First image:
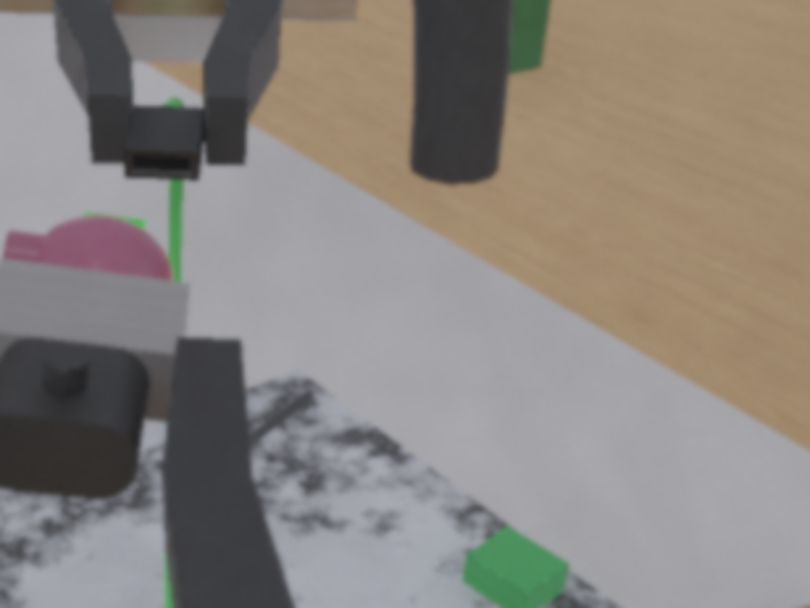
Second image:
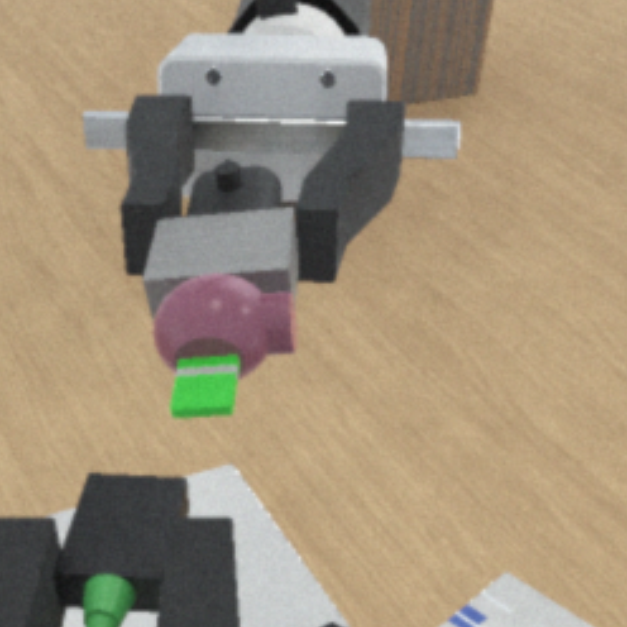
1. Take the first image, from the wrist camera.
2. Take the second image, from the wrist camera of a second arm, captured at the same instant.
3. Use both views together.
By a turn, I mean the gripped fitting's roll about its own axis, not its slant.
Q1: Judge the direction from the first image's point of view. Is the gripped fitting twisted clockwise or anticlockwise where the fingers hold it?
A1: Clockwise

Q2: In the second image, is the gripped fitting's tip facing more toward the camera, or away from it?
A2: Toward

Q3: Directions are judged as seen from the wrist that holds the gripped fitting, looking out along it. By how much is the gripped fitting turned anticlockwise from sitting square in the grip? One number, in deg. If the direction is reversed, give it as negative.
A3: -7

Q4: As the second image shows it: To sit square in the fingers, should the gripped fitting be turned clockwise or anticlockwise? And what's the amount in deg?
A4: Clockwise, 7°
